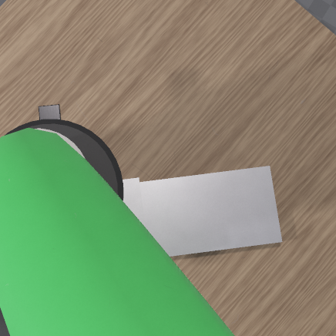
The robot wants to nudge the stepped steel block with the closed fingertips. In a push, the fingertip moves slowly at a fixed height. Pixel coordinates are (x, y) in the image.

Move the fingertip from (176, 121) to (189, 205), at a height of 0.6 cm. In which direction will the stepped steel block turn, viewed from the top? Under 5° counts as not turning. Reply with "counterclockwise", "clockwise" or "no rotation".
clockwise
